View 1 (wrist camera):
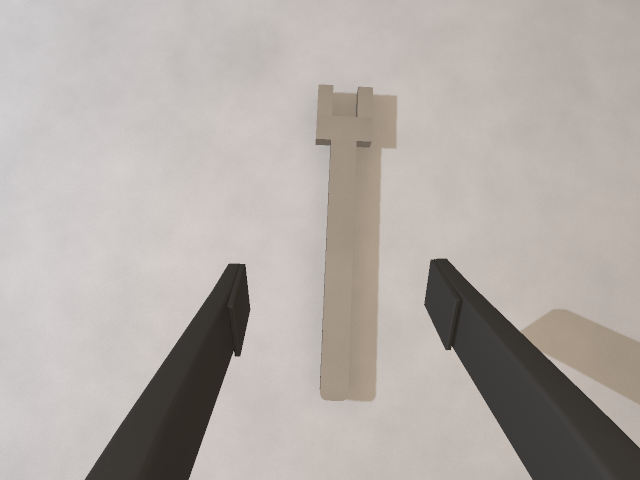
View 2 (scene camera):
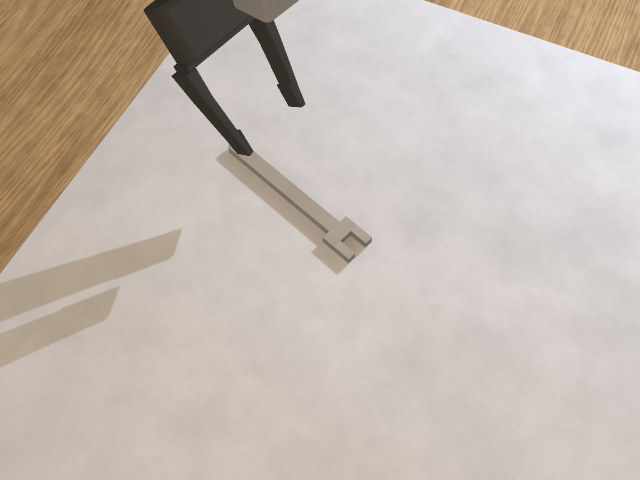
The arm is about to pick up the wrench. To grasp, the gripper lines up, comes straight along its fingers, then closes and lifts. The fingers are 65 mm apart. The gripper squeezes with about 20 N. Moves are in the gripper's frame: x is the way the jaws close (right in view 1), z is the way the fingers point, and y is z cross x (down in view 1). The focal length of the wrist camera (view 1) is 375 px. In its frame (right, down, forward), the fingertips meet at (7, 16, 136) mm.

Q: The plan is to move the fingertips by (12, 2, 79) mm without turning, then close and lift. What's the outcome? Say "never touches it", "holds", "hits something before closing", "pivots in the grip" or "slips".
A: holds

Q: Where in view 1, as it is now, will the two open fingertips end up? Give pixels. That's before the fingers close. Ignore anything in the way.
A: (290, 210) and (406, 208)
